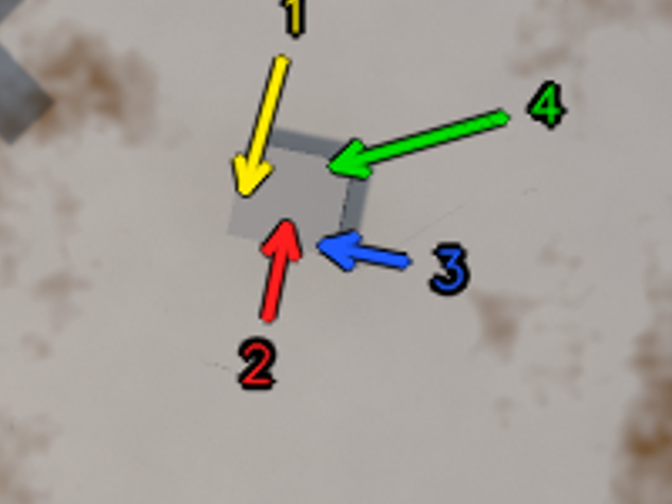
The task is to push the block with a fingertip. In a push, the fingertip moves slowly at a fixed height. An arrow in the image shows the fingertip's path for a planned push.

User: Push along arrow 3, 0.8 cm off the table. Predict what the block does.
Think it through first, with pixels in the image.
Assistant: The push goes from [403, 261] to [325, 245].
In the image, it goes mostly left.
The center of mass is at [292, 198].
The push's line passes below the center of mass.
Pushing left, below the center of mass, turns it clockwise.
Answer: It slides, and turns clockwise by about 25° (seen from above).
